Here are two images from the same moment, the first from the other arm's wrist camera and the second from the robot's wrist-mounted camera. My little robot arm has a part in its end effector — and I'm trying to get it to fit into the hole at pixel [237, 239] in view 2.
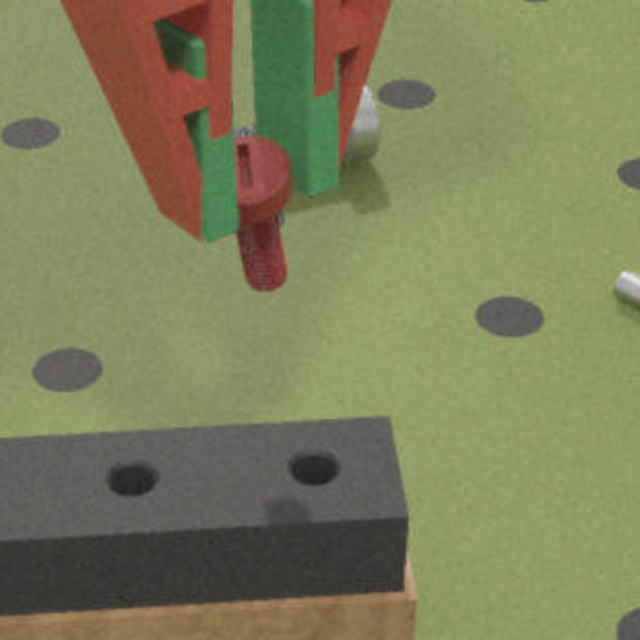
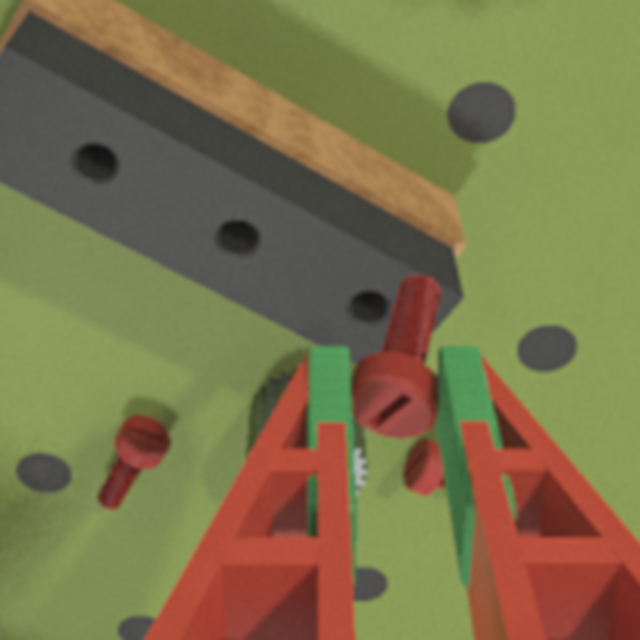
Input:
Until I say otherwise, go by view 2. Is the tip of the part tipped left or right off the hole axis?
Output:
Right

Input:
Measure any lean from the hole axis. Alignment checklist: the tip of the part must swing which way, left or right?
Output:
left

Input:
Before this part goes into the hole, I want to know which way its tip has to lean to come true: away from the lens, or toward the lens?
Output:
Away from the lens

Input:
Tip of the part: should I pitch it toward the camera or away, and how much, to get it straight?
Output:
Away, 8°

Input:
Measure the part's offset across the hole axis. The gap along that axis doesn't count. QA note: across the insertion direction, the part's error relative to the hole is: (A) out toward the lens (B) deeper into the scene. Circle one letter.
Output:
A

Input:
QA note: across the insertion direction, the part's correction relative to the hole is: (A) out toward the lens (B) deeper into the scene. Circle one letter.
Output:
B
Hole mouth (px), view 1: [132, 478]
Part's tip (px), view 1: [266, 276]
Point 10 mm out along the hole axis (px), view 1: [127, 422]
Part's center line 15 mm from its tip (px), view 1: [252, 202]
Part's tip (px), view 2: [420, 289]
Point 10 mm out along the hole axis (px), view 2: [233, 276]
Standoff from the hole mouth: 19.2 mm
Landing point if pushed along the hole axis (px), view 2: [408, 215]
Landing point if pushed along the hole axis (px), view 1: [268, 386]

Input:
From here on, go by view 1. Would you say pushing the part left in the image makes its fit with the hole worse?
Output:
No

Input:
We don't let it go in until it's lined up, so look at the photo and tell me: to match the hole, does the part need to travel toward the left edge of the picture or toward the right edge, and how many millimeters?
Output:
Toward the left edge, 19.8 mm
